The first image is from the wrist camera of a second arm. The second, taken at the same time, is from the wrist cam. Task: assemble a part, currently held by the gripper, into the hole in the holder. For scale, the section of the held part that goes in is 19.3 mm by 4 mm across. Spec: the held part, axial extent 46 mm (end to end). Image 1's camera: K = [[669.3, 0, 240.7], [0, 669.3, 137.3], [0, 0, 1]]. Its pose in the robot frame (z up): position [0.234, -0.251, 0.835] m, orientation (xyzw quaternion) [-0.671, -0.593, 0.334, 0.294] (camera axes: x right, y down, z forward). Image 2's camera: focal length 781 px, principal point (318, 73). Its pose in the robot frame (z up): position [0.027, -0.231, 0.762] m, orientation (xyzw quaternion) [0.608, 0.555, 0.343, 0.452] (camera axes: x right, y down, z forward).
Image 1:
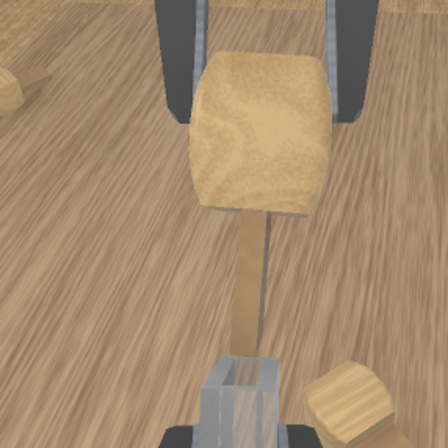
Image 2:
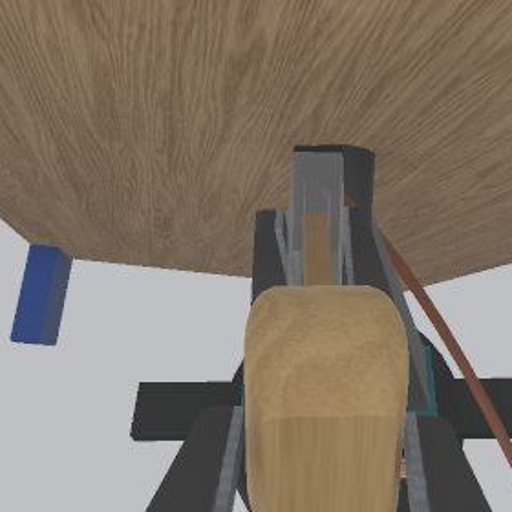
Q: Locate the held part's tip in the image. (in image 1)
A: (247, 346)
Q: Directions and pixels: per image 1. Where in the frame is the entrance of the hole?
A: (244, 371)
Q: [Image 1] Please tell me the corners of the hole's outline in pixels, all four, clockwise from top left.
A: (235, 358), (264, 359), (257, 386), (221, 384)
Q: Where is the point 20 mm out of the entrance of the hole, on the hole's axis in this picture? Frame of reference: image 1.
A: (248, 239)
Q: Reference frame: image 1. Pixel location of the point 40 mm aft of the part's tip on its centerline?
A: (266, 105)
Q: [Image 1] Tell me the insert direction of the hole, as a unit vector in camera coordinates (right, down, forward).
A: [-0.03, 0.99, -0.14]
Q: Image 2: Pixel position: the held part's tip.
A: (314, 255)
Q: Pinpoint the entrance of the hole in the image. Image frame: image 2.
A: (315, 272)
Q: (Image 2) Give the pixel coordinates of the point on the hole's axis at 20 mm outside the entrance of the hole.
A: (313, 349)
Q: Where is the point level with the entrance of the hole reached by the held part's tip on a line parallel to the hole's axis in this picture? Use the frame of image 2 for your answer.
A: (314, 246)
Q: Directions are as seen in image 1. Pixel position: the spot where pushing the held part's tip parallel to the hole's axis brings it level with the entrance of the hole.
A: (246, 364)
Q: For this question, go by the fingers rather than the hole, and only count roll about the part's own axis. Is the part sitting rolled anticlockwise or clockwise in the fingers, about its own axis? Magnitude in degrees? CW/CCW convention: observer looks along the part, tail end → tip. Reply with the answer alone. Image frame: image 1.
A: 0°
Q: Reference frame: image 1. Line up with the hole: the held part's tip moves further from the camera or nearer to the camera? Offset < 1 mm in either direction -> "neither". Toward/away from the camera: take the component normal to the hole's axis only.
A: nearer
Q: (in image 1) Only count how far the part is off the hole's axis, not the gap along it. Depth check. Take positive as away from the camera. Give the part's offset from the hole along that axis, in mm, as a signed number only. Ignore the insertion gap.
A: +6
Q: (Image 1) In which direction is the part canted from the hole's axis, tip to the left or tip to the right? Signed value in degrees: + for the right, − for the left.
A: -3
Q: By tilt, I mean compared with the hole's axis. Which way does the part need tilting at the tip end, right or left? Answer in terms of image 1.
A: Right
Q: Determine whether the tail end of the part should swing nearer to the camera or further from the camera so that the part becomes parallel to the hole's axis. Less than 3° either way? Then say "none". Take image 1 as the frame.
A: none
